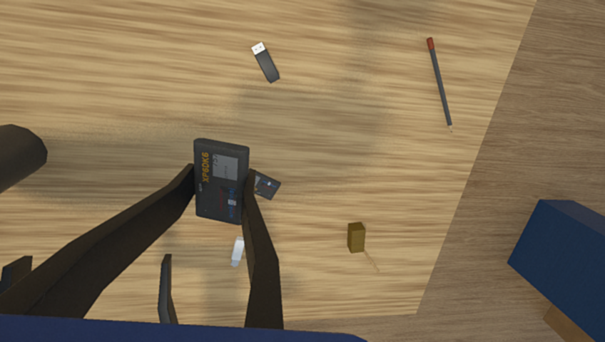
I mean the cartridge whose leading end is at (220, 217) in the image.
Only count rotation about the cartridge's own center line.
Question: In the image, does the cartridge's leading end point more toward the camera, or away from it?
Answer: away

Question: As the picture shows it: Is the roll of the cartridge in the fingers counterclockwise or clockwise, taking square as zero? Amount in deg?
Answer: clockwise, 12 degrees

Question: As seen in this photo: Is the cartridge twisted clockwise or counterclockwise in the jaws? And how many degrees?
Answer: clockwise, 12 degrees
